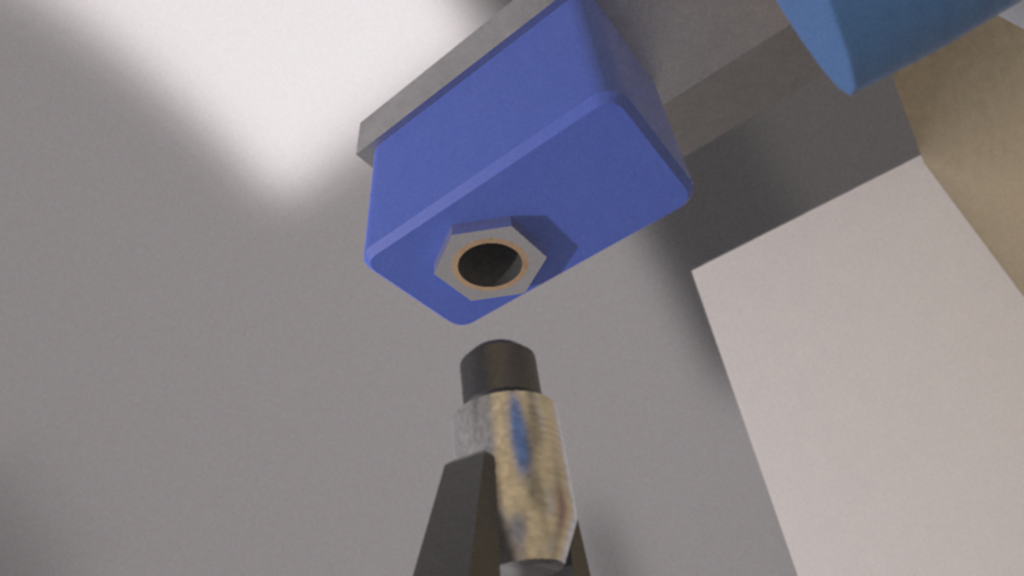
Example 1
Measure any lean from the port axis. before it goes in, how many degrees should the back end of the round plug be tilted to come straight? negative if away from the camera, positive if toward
+4°

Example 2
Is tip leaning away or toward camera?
toward

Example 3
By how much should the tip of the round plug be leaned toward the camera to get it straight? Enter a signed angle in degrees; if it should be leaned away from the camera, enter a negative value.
-4°

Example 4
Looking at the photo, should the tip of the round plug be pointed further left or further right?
It should be pointed further right.

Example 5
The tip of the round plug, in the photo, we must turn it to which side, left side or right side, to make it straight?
right

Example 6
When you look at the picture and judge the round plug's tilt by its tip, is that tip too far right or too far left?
The tip is too far left.

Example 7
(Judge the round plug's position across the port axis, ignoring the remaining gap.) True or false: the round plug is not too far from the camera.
True

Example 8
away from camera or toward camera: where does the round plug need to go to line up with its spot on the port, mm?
away from camera, 7 mm
